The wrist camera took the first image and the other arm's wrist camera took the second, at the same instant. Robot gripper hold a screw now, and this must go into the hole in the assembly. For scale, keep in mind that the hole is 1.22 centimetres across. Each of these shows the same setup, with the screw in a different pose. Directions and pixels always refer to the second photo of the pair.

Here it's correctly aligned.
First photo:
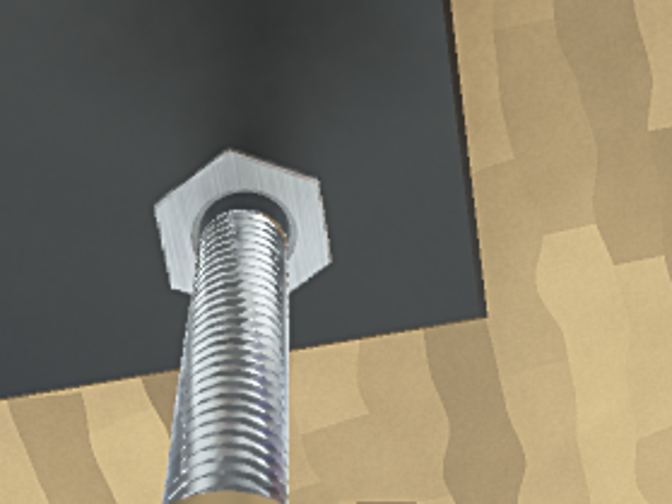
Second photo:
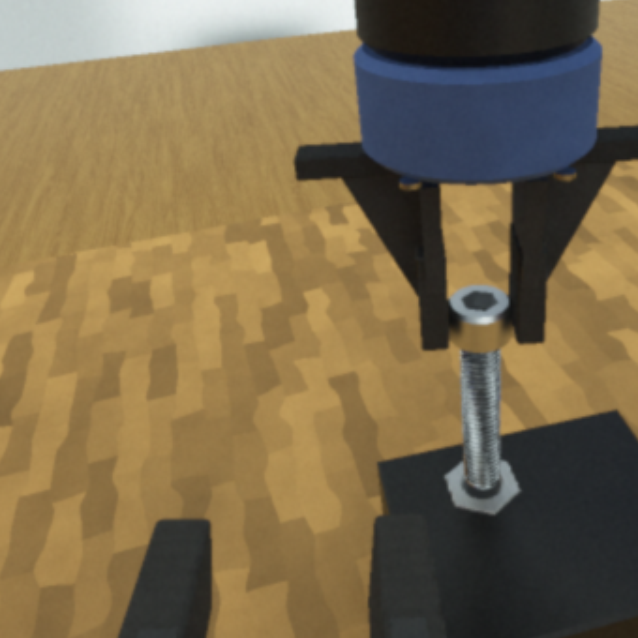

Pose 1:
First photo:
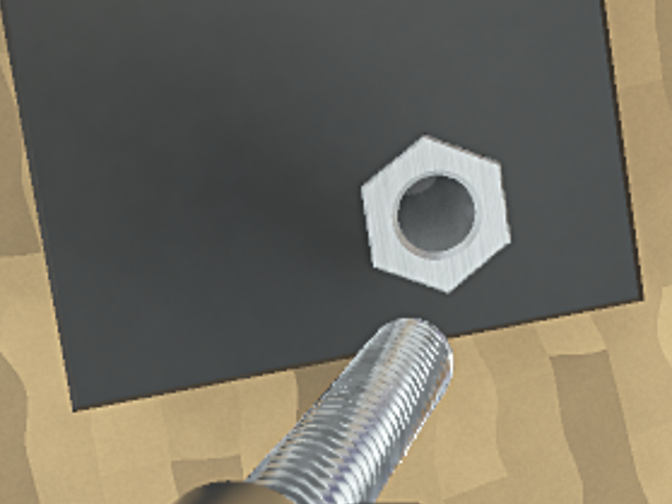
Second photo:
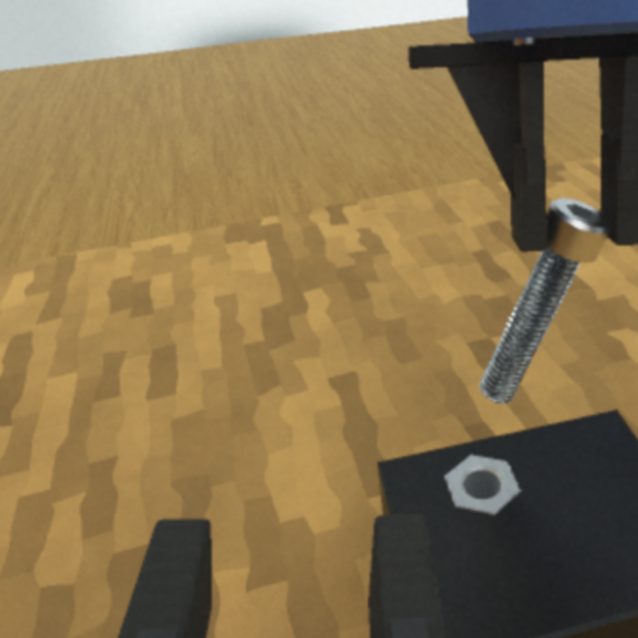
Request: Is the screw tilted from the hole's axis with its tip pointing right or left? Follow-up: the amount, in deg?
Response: Left, 21°

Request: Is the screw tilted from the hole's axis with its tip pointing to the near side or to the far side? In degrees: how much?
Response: Near side, 3°

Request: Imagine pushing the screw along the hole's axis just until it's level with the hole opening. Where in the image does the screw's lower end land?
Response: (495, 450)

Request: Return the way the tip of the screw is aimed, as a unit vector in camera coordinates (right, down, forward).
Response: [-0.32, 0.84, 0.43]

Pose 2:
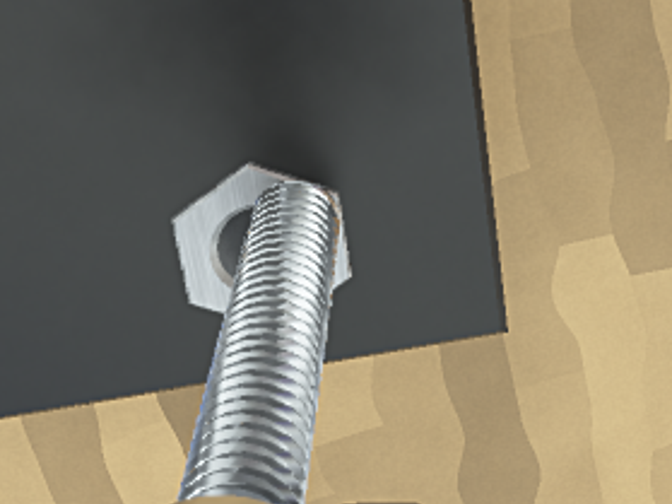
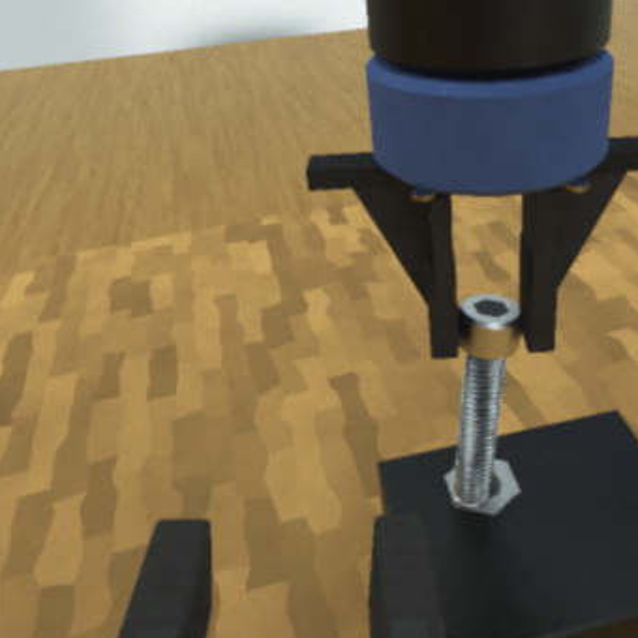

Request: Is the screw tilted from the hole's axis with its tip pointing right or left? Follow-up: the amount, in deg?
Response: Left, 6°

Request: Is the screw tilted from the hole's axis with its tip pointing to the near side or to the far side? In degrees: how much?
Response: Near side, 5°

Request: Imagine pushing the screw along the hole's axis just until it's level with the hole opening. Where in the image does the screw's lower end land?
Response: (471, 496)

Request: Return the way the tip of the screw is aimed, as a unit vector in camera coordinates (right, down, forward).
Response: [-0.06, 0.92, 0.39]

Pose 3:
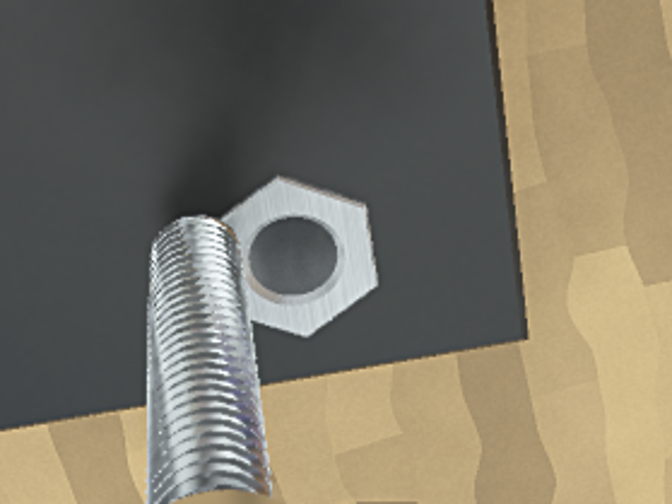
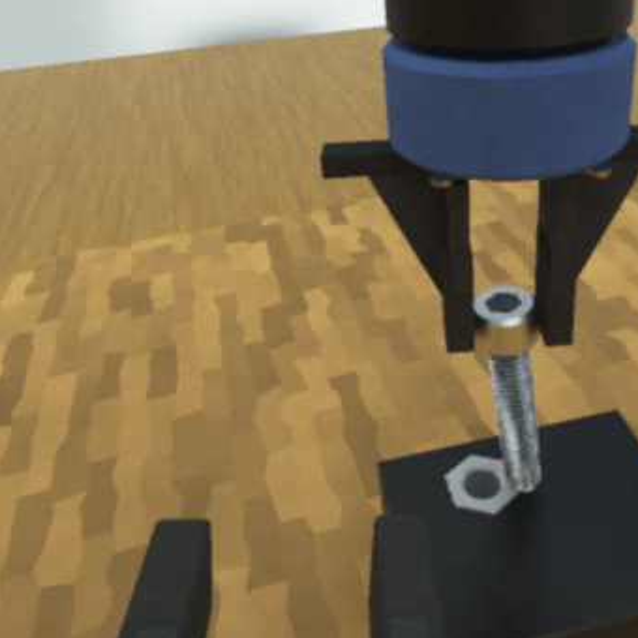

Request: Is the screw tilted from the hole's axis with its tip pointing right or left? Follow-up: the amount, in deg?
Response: Right, 6°

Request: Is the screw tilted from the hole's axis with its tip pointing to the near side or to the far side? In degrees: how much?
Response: Far side, 1°

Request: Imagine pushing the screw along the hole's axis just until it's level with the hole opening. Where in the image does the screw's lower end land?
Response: (523, 487)

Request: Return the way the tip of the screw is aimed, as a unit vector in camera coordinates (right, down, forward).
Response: [0.14, 0.87, 0.47]
